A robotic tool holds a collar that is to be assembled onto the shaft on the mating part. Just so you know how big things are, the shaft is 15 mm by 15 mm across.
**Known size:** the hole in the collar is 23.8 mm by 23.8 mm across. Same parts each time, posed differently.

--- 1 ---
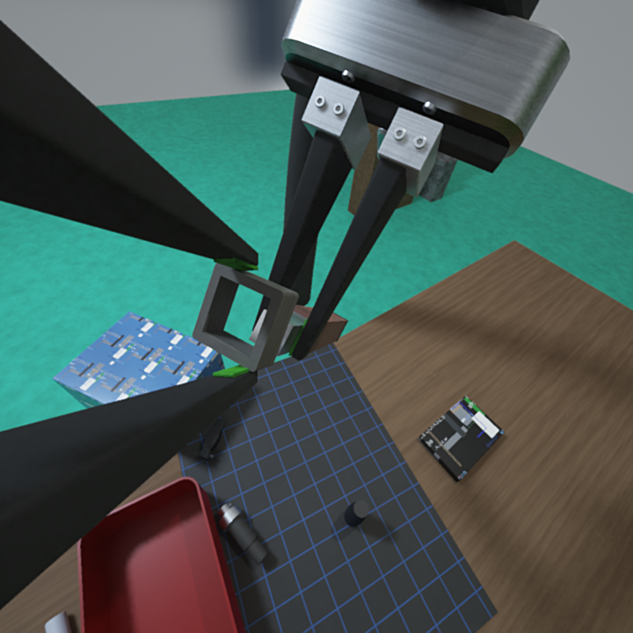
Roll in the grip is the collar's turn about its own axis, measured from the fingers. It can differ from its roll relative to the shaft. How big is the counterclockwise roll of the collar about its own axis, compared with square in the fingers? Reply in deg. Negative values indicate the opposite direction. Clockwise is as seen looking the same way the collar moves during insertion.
-23.0
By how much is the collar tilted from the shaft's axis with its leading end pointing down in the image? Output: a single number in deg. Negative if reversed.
-1.0
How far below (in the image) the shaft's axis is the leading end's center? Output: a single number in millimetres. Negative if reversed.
-7.6
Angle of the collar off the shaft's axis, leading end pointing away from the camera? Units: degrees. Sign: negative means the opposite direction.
-8.6
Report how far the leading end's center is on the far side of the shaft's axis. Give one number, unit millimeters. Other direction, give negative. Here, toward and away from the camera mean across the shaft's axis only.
4.7
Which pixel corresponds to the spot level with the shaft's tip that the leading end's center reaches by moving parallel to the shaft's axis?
[259, 315]

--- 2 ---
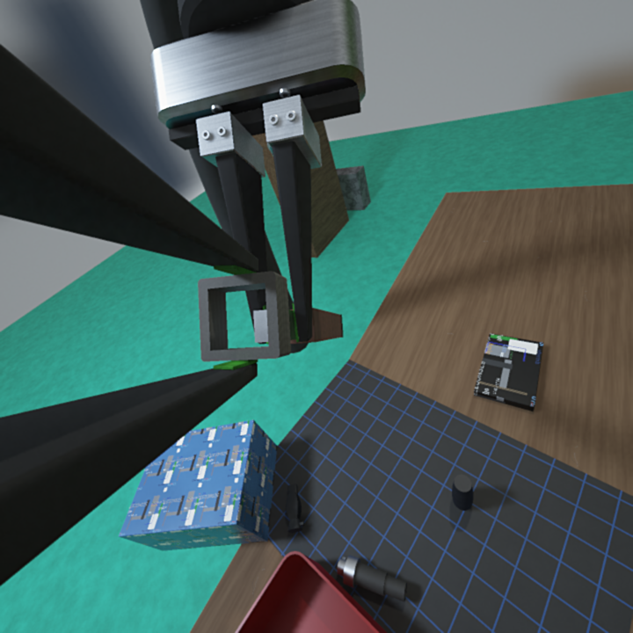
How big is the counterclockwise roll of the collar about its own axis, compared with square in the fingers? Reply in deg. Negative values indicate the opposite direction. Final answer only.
4.4
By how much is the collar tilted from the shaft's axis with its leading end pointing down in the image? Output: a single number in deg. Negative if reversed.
0.1
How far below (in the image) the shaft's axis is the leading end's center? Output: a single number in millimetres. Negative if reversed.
-2.9
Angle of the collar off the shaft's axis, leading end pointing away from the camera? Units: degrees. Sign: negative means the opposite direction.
0.0
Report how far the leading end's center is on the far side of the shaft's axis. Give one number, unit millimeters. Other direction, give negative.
0.3
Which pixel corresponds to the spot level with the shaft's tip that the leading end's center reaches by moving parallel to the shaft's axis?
[268, 319]

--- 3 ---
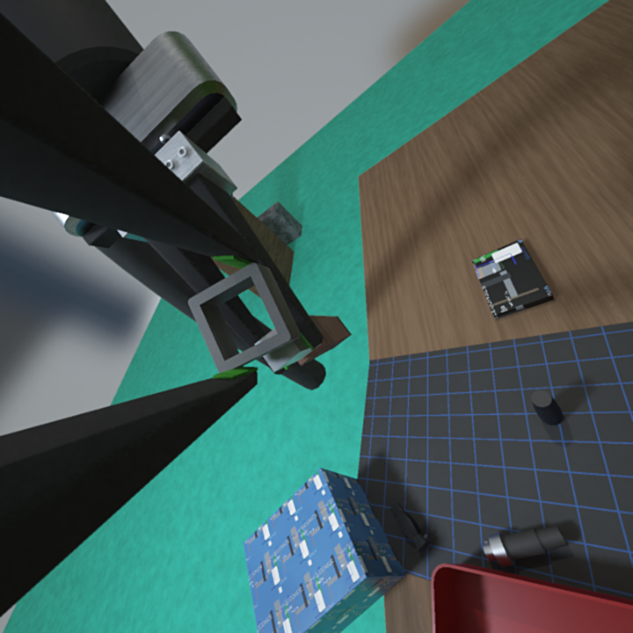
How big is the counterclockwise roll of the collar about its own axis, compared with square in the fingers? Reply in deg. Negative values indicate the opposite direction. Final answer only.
26.7
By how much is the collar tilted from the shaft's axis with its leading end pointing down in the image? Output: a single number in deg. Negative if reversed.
-0.6
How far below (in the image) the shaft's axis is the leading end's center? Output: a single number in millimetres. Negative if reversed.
-13.7
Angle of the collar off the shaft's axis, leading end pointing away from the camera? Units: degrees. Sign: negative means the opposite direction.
-0.4
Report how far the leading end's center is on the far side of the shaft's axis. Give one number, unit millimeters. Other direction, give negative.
6.2
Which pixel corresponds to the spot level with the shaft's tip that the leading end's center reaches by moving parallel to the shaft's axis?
[260, 318]

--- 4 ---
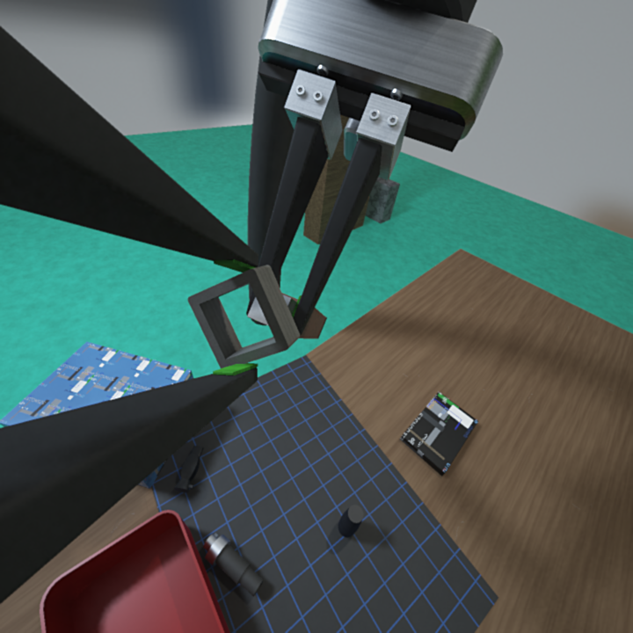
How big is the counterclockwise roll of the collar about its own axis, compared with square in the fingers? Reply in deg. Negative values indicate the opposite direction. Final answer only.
19.1
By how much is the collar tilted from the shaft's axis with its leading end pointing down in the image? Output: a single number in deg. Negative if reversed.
-21.6
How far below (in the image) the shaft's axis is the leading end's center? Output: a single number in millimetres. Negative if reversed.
4.8
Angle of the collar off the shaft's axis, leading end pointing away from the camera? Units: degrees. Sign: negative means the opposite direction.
-3.9
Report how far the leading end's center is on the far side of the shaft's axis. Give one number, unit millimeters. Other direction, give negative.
3.1
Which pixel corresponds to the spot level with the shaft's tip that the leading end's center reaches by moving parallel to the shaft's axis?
[259, 315]

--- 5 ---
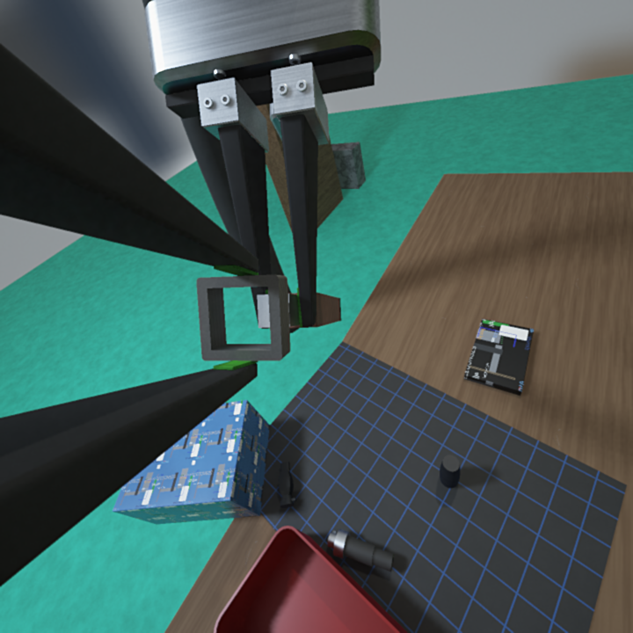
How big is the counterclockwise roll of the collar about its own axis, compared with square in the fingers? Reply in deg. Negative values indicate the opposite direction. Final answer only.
1.3
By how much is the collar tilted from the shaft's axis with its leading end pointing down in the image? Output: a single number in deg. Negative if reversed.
-4.5
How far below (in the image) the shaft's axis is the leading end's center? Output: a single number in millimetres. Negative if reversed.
1.8
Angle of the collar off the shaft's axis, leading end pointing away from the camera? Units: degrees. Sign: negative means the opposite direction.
2.6
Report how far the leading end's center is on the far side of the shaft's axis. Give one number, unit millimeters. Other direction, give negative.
4.7
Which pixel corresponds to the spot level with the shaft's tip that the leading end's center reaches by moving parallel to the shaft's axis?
[263, 315]

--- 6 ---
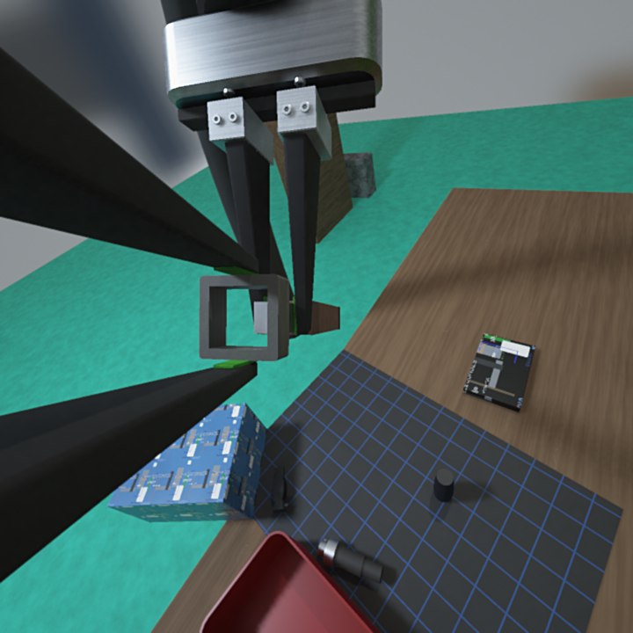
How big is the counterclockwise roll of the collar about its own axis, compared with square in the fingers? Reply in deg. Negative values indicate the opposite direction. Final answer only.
0.0
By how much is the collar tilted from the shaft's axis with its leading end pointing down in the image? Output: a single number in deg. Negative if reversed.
0.0
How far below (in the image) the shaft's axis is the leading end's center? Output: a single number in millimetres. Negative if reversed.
0.0
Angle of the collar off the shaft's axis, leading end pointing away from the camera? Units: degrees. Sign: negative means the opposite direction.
0.0
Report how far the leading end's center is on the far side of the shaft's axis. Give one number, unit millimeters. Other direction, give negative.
0.0
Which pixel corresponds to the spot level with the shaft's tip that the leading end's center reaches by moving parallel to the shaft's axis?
[268, 317]

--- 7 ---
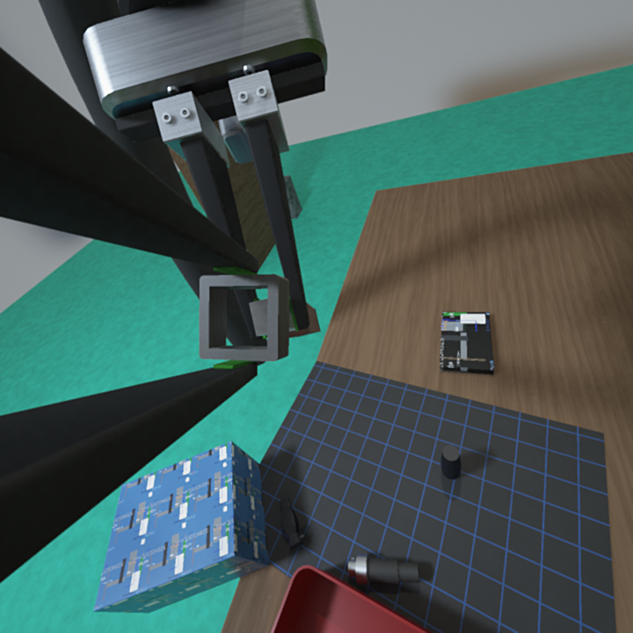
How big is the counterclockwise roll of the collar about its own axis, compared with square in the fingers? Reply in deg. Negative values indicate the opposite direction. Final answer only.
0.0
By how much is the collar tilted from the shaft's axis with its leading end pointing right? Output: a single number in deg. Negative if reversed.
8.7
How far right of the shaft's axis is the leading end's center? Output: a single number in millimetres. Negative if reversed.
-5.3
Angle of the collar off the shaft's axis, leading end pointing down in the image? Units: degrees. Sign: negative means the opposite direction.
-2.0
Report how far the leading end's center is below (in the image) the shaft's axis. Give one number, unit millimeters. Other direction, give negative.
1.2
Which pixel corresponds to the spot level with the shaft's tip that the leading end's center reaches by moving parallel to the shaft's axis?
[257, 318]

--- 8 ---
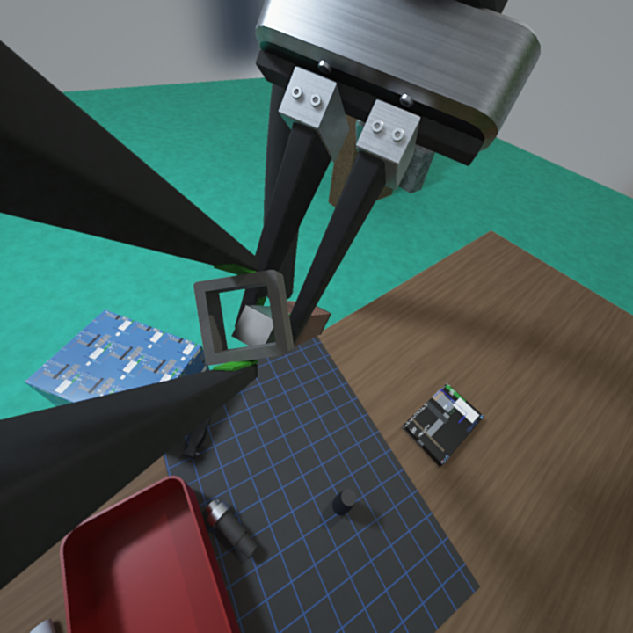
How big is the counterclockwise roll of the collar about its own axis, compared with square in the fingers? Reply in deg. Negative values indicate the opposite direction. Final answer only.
8.7
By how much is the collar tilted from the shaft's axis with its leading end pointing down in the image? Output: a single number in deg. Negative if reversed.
-1.0
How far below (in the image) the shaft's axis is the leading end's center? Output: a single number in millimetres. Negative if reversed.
-5.0
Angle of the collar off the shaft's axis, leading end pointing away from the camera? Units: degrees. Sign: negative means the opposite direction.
4.6
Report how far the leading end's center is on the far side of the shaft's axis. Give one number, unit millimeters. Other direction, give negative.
-0.8
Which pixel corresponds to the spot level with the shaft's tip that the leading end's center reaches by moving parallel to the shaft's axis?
[253, 316]
